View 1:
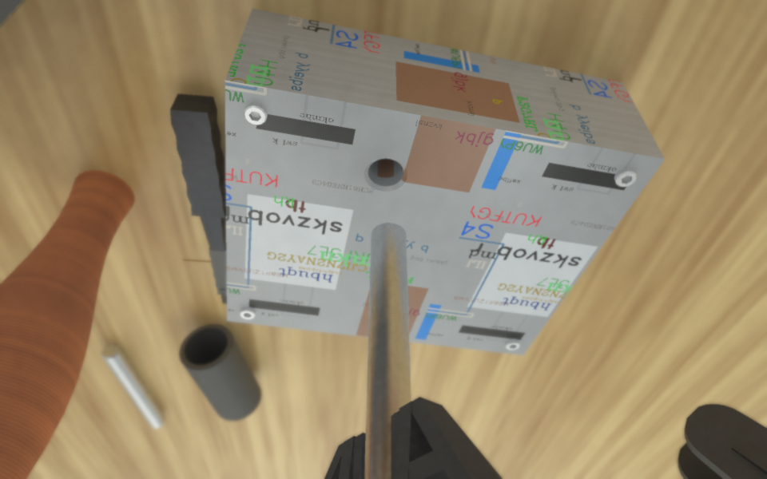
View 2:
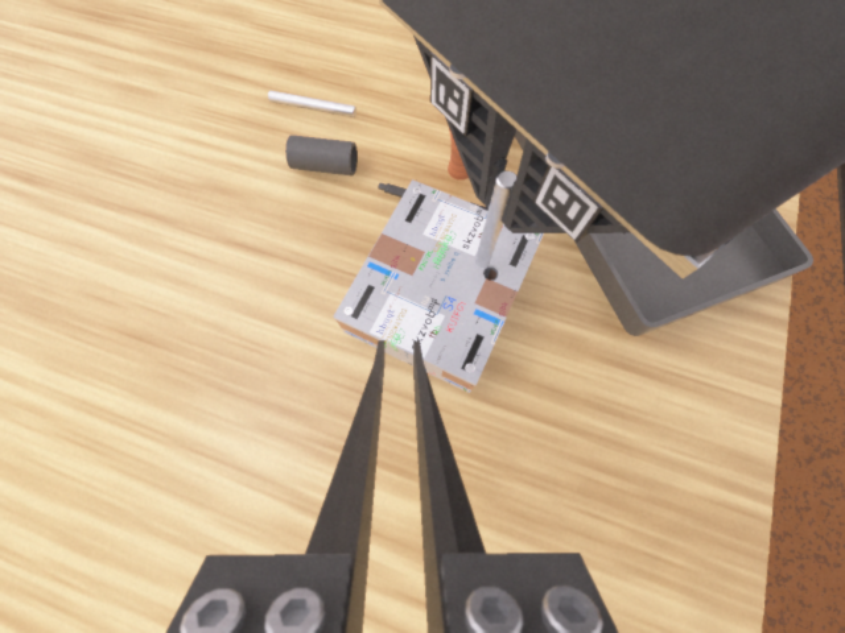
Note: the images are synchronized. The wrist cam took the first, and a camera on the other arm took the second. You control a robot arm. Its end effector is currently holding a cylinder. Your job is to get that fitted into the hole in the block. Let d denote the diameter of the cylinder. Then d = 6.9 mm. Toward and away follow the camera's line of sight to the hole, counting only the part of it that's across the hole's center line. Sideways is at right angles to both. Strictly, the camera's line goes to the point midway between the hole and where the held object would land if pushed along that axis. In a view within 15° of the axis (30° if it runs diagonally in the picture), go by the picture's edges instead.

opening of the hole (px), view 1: (385, 175)
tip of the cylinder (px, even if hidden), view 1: (388, 233)
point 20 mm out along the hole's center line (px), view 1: (385, 247)
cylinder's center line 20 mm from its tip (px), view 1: (388, 317)
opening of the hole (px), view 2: (491, 272)
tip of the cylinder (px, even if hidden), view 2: (482, 261)
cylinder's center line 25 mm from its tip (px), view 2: (491, 233)
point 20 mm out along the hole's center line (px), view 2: (498, 253)
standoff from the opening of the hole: 10.8 mm
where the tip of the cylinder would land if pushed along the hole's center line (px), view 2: (479, 271)
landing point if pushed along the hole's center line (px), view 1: (388, 196)
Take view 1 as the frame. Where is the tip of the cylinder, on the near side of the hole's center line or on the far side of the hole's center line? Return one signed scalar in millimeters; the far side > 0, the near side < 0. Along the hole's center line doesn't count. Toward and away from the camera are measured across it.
5.8
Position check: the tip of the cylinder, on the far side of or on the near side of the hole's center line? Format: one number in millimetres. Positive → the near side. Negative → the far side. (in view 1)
-5.8
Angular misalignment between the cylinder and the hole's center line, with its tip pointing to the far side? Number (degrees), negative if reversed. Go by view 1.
0
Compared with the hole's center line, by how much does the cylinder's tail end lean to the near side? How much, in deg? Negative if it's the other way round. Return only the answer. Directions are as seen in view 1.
0
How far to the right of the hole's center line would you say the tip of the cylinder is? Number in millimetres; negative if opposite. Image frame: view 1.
0.6
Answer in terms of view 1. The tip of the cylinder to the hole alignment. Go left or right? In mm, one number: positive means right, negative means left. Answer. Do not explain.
-0.6
